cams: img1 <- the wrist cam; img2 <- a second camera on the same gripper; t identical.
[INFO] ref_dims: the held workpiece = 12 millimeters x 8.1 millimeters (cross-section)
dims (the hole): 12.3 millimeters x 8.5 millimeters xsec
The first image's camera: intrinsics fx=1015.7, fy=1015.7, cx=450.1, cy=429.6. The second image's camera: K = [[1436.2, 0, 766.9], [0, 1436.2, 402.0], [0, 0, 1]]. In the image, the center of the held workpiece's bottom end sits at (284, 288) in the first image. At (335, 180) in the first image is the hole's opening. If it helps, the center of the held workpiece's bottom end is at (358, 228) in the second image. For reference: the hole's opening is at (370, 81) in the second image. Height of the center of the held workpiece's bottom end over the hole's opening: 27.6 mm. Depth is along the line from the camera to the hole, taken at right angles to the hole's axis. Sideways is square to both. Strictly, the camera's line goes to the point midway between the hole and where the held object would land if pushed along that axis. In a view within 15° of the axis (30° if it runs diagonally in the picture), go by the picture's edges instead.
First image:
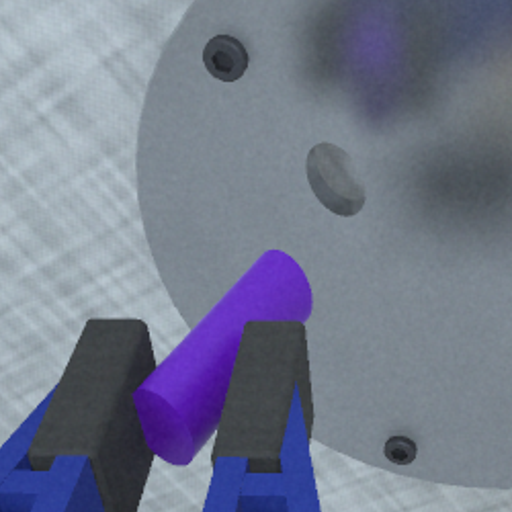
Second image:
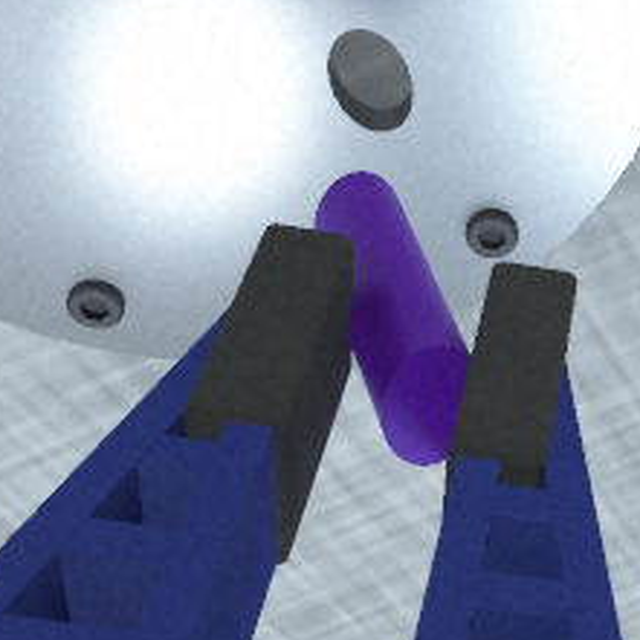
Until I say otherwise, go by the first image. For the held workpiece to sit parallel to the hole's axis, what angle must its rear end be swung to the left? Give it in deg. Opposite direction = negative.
-12

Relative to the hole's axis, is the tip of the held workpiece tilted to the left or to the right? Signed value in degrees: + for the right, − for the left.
12

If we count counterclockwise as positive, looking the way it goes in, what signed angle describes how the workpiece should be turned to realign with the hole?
18°

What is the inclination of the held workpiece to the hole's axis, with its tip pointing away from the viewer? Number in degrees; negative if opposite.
-9

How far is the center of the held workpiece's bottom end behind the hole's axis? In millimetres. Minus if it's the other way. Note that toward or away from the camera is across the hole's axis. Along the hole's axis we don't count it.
0
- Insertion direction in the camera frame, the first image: [0.16, -0.68, 0.72]
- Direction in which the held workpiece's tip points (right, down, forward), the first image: [0.40, -0.67, 0.63]
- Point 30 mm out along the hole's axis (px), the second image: (357, 243)
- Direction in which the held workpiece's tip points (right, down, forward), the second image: [-0.41, -0.60, 0.68]
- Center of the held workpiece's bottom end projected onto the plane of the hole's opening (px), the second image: (370, 82)
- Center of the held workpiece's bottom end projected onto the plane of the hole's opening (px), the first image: (335, 180)
